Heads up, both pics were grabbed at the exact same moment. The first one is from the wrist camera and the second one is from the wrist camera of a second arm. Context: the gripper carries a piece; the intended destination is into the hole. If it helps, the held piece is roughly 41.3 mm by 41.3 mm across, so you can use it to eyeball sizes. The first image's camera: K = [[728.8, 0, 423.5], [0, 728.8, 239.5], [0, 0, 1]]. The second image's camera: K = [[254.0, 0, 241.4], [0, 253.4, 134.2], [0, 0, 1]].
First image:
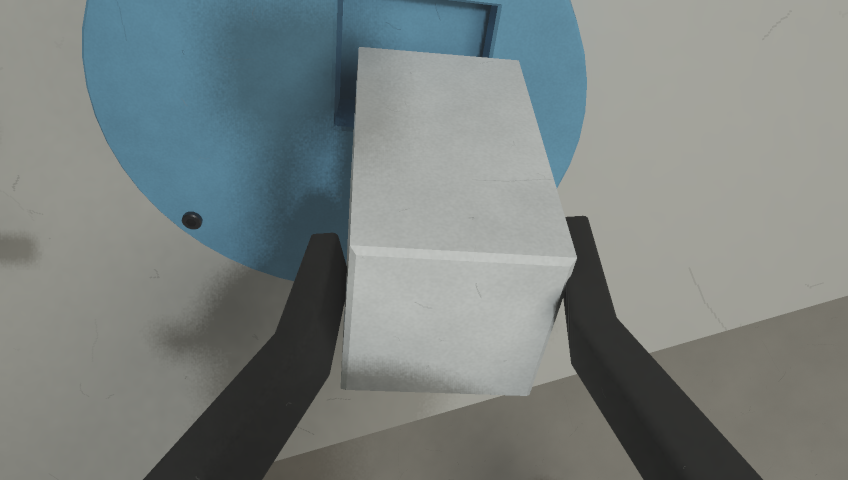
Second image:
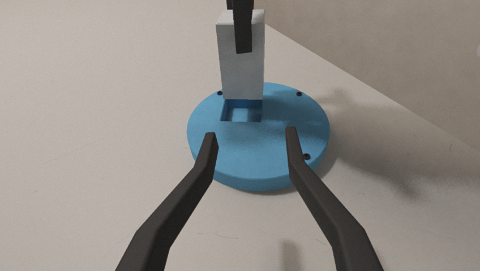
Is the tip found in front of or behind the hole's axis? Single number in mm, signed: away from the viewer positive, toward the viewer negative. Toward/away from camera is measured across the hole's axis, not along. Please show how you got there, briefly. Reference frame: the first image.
The first image: tip at [429, 120], hole at [410, 71]
The second image: tip at [244, 89], hole at [242, 108]
Let g be the gap along the axis, d the offset away from the first image's camera, and s the offset to the right in the first image
s ≈ 6.3 mm
In the first image it looks 12.7 mm out along the axis: 0.47 g + 0.88 d - 0.03 s = 12.7
In the second image it looks 20.2 mm out along the axis: 0.78 g - 0.05 d + 0.63 s = 20.2
Solving: g = 21.0 mm, d = 3.4 mm
Final answer: 3.4
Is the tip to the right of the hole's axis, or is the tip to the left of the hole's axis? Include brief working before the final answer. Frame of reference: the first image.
Tip at [429, 120], hole at [410, 71]
Gap along the axis ≈ 21.1 mm
Pushed straight in, it lands at [431, 82]
Its miss has a component of 21.1 px to the right
Scale that way ≈ 3.38 px/mm
Offset = 21.1 / 3.38 = 6.2 mm
Final answer: right
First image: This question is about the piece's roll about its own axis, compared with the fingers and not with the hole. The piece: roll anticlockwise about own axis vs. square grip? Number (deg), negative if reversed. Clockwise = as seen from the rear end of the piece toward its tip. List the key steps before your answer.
Across its tip, its midline runs from [359, 114] to [499, 125]
Square in the fingers, that would run from [360, 130] to [500, 109]
So it's rolled about 15° clockwise
Final answer: -15
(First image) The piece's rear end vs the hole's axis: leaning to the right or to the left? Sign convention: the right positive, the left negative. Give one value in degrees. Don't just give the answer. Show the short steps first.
Tip at [429, 120]
50 mm back along its center line: [441, 240]
If it were straight, that would be at [425, 238]
The difference has a component of 16.0 px to the right
At about 4.45 px/mm, that's 16.0 / 4.45 = 3.6 mm
Its rear end leans asin(3.6 / 50) = 4° that way, so its tip points to the left
Final answer: 4
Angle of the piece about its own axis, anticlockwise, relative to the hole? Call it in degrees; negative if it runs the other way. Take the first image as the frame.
-1
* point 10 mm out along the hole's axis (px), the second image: [242, 101]
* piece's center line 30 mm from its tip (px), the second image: [243, 64]
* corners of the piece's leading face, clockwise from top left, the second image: [229, 80], [262, 81], [261, 99], [224, 98]
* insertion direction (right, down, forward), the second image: [0.05, 0.71, 0.70]
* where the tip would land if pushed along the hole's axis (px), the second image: [245, 104]
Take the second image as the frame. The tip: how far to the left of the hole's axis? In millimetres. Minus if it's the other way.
-3.7
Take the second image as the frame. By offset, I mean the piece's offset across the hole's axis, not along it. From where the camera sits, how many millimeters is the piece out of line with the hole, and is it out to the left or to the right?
3.7 mm, to the right
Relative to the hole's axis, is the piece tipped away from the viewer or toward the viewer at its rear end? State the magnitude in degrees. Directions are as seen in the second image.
away, 4°
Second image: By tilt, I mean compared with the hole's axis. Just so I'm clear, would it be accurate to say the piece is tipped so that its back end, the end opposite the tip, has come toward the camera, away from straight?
No
